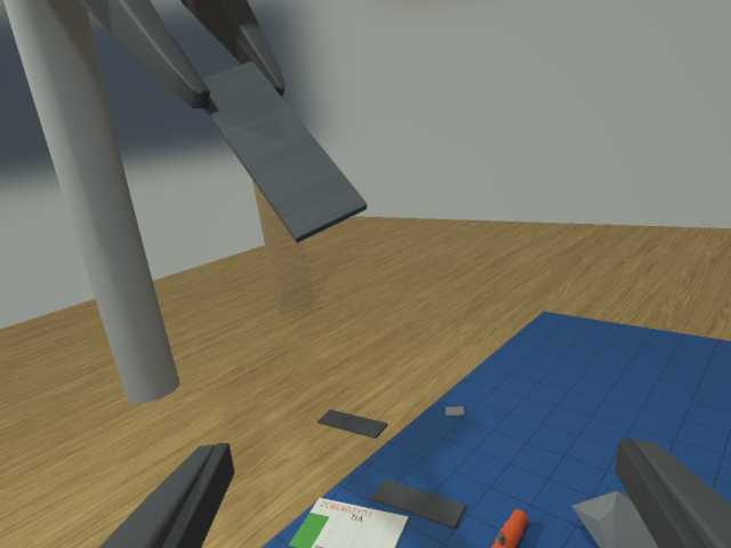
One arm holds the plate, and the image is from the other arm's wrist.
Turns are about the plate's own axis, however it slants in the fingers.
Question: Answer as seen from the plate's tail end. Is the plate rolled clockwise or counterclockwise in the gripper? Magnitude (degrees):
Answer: Clockwise, 17°
